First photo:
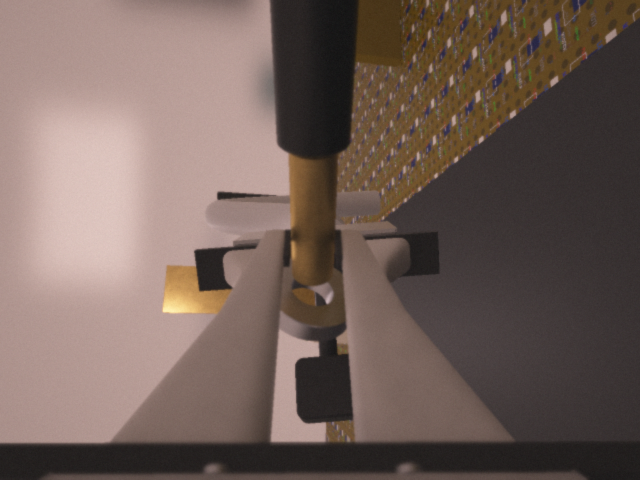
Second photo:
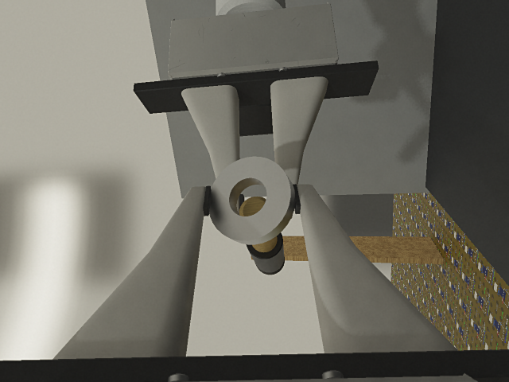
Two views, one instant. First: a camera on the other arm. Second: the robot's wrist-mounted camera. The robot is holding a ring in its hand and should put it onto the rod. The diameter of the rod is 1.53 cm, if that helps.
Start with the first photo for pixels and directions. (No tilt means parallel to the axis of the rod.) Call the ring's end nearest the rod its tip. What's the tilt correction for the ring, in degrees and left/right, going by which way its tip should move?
15.4° left

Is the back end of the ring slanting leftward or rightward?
It slants leftward.

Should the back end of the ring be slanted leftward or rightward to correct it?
It should be slanted rightward.

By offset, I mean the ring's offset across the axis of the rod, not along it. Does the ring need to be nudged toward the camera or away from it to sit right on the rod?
Away from it

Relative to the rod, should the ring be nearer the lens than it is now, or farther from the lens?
Farther

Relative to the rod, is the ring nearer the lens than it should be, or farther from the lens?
Nearer
